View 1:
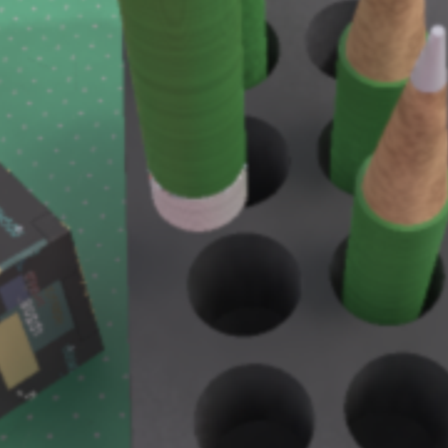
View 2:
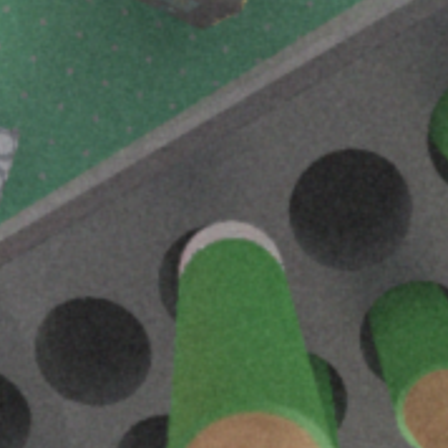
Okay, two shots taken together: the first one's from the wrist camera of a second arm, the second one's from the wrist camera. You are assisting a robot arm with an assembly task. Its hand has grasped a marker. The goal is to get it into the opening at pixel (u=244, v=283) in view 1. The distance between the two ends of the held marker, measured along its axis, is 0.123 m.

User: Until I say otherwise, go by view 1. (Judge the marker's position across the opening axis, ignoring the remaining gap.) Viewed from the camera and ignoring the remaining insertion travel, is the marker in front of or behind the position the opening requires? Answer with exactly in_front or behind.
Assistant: behind

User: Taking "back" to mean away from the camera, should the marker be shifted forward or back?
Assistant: forward

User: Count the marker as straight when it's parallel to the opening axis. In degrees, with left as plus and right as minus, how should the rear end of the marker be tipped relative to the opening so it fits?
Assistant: +2°

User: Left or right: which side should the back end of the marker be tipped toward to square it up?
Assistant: Left

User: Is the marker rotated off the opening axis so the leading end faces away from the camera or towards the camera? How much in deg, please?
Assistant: towards, 3°

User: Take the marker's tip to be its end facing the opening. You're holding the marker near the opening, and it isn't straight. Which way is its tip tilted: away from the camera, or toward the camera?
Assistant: toward
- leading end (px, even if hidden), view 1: [200, 194]
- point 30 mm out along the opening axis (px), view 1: [238, 218]
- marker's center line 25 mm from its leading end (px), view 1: [191, 115]
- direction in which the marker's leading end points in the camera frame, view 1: [-0.01, 0.42, 0.91]
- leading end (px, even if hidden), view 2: [231, 270]
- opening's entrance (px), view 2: [218, 283]
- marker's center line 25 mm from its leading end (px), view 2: [235, 315]
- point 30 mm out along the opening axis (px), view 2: [210, 333]
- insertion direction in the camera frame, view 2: [-0.02, -0.39, 0.92]
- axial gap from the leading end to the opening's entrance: 25.5 mm
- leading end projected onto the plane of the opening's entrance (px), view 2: [235, 234]
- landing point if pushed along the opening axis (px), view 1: [209, 251]
